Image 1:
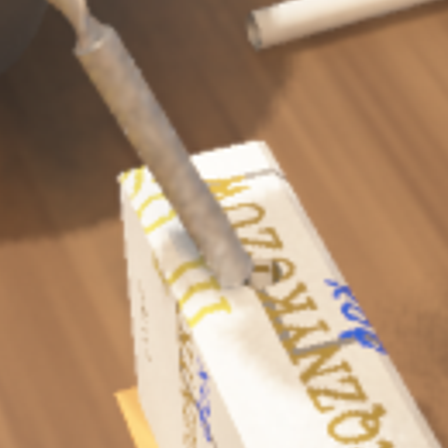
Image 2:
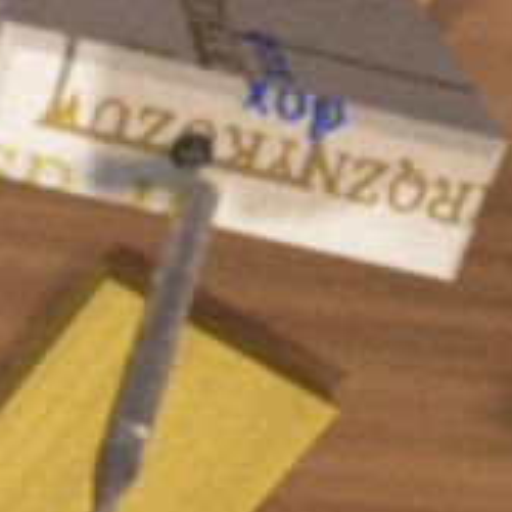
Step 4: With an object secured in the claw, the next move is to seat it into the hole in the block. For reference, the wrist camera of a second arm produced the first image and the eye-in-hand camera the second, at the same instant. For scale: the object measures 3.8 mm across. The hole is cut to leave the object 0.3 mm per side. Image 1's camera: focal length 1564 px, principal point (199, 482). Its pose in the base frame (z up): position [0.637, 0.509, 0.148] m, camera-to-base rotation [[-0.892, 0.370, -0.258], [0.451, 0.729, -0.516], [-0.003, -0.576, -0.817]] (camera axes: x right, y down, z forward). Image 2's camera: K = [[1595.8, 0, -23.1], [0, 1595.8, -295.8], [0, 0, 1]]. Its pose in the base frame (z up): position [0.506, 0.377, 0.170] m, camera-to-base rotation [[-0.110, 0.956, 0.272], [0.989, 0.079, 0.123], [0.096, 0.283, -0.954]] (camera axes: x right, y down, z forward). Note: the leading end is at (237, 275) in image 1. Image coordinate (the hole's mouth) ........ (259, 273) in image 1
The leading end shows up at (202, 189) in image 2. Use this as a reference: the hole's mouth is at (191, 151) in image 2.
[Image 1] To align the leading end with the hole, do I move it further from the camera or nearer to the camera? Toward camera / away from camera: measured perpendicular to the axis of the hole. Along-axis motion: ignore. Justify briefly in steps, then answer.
Image 1: leading end at (237, 275), hole at (259, 273)
Image 2: leading end at (202, 189), hole at (191, 151)
Let g be the gap along the axis, d the offset away from image 1's camera, and s the offset to the right in image 1
s ≈ -2.0 mm
In image 1 it looks -0.2 mm out along the axis: 0.74 g + 0.67 d + 0.01 s = -0.2
In image 2 it looks 3.6 mm out along the axis: 0.52 g - 0.64 d - 0.56 s = 3.6
Solving: g = 1.9 mm, d = -2.3 mm
Final answer: Further
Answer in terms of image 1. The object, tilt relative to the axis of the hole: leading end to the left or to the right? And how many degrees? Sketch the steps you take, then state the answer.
Leading end at (237, 275)
20 mm back along its center line: (132, 103)
If it were straight, that would be at (234, 97)
The difference has a component of 104.1 px to the left
At about 11.79 px/mm, that's 104.1 / 11.79 = 8.8 mm
Its tail end leans asin(8.8 / 20) = 26° that way, so its leading end points to the right
Final answer: 26° right
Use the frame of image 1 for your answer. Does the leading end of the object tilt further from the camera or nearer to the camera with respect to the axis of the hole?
Nearer
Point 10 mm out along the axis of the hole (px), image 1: (258, 190)
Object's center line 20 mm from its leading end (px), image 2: (147, 366)
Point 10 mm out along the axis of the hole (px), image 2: (206, 210)
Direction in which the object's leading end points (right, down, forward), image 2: [0.34, -0.52, 0.78]
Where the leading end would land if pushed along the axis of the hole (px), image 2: (199, 178)
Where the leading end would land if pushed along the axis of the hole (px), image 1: (238, 290)
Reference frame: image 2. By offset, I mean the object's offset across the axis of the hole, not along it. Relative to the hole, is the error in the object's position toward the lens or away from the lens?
Away from the lens
